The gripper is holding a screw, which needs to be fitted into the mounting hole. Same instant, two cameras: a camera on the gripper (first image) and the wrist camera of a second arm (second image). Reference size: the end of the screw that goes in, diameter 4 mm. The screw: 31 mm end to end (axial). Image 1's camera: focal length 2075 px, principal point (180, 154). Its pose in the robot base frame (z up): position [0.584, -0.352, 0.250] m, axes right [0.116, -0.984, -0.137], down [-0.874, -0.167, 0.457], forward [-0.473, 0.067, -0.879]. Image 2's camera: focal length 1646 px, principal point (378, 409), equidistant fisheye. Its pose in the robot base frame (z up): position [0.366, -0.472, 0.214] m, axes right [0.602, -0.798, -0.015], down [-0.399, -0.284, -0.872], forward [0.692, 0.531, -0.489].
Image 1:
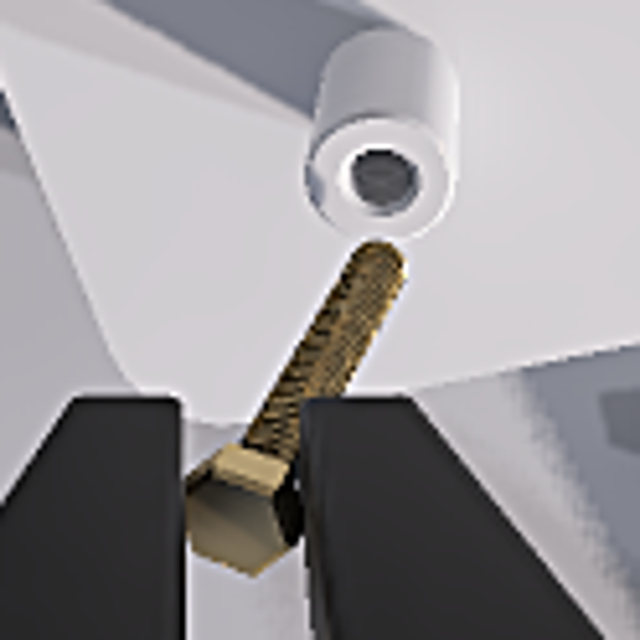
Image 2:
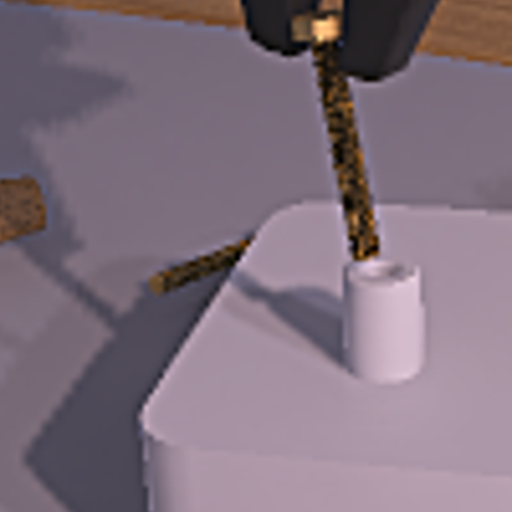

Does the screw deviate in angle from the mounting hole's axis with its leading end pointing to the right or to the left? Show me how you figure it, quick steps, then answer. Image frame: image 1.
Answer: Leading end at (380, 264)
30 mm back along its center line: (237, 516)
If it were straight, that would be at (351, 547)
The difference has a component of 116.6 px to the left
At about 18.64 px/mm, that's 116.6 / 18.64 = 6.3 mm
Its rear end leans asin(6.3 / 30) = 12° that way, so its leading end points to the right
Answer: Right
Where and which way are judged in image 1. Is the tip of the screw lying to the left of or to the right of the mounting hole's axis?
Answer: Right
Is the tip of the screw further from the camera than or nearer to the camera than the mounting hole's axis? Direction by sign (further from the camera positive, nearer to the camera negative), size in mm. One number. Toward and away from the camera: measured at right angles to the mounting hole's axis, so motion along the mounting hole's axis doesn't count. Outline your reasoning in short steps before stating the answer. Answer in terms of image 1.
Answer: Image 1: leading end at (380, 264), mounting hole at (379, 181)
Image 2: leading end at (366, 256), mounting hole at (381, 268)
Let g be the gap along the axis, d the offset away from image 1's camera, and s the offset to the right in image 1
s ≈ 0.7 mm
In image 1 it looks 5.5 mm out along the axis: 0.47 g + 0.88 d = 5.5
In image 2 it looks 1.6 mm out along the axis: 0.91 g - 0.34 d - 0.23 s = 1.6
Solving: g = 3.6 mm, d = 4.3 mm
Answer: +4.3
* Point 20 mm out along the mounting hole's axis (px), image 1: (361, 341)
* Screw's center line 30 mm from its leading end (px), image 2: (321, 21)
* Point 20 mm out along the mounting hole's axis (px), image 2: (379, 120)
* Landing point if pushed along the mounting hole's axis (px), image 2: (367, 282)
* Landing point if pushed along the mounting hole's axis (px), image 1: (383, 238)
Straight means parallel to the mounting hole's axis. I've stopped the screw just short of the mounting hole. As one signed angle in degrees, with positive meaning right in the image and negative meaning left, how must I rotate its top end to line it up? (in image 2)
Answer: 9°
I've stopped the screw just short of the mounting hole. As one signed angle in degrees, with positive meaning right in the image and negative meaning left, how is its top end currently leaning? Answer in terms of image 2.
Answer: -9°
